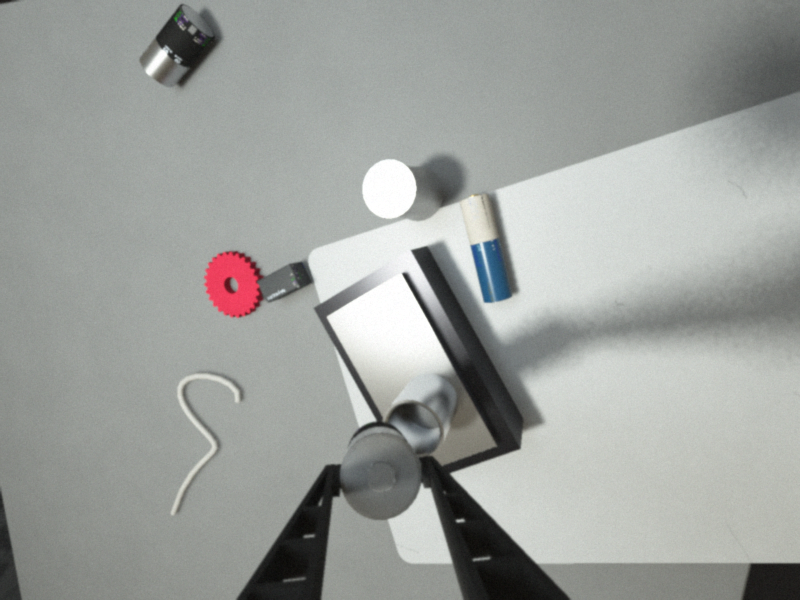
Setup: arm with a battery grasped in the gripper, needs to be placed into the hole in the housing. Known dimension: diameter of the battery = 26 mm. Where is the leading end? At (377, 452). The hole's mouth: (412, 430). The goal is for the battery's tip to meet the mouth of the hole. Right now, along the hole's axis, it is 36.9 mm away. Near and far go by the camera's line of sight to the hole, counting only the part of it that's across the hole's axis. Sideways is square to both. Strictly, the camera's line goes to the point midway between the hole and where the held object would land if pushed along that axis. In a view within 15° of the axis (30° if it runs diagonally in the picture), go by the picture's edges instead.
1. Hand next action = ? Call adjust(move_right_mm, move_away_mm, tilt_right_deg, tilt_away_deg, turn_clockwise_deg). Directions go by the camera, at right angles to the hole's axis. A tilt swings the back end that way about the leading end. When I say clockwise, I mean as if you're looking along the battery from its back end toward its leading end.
adjust(7.9, 4.7, -7, 32, 0)
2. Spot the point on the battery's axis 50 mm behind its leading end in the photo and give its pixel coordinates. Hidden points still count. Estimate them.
(381, 475)
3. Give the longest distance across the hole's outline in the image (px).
56 px
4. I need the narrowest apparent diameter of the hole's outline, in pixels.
47 px
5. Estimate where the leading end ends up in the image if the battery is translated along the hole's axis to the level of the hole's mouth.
(404, 414)
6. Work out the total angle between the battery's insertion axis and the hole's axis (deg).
32°
